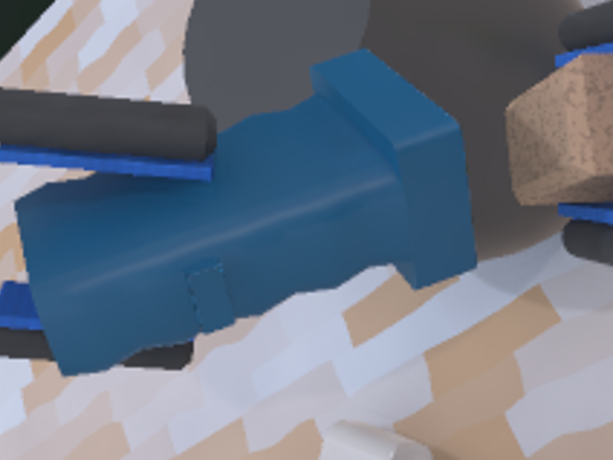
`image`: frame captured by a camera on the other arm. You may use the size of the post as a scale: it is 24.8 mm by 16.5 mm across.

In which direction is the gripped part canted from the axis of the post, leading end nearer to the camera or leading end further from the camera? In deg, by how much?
3 degrees further

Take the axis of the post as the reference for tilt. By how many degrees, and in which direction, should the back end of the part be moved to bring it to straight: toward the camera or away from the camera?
3°, away from the camera

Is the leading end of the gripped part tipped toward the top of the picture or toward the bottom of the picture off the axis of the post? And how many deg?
17 degrees up

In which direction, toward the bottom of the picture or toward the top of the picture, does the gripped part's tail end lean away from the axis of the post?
Down

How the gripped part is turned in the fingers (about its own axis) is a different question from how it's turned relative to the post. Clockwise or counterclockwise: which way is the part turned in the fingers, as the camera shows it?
clockwise

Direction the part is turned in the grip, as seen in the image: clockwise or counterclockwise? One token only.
clockwise

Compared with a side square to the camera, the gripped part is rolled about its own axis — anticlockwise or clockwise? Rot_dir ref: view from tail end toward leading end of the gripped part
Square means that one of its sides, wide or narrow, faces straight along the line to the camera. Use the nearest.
Clockwise

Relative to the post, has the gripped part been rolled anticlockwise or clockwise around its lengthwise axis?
Clockwise

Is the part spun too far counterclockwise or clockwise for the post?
Clockwise

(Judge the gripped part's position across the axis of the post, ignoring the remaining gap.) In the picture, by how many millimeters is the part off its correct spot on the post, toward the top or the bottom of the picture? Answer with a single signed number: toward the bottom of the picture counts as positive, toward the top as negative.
+2.2 mm

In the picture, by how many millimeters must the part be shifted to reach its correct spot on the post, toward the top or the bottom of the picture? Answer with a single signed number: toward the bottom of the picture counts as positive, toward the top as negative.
-2.2 mm

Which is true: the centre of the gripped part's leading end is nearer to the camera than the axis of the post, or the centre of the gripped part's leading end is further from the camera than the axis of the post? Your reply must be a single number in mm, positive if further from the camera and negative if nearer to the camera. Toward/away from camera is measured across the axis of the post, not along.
10.3

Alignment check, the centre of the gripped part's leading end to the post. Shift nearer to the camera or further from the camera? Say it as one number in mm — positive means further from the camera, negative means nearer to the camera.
-10.3

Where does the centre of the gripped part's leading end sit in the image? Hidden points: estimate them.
[417, 152]

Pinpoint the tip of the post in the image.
[535, 135]

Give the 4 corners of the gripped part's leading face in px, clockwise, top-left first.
[363, 44], [462, 123], [479, 273], [383, 174]

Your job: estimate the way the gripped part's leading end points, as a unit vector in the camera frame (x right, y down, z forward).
[0.94, -0.32, 0.13]

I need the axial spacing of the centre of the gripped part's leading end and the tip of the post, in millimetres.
14.3

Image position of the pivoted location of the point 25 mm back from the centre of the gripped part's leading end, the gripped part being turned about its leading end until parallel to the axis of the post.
[256, 155]

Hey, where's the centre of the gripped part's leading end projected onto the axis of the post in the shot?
[438, 136]

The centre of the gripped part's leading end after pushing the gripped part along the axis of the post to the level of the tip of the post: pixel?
[508, 150]
